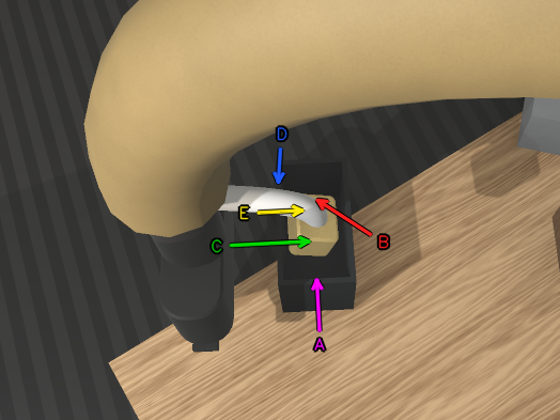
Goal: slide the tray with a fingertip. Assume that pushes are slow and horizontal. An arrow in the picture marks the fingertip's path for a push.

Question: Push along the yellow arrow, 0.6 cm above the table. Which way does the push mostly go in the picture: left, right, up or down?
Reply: right

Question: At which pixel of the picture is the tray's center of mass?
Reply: (314, 238)

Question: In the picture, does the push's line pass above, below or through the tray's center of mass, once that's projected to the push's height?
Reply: Above it

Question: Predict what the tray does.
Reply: It slides, and turns clockwise by about 25° (seen from above).
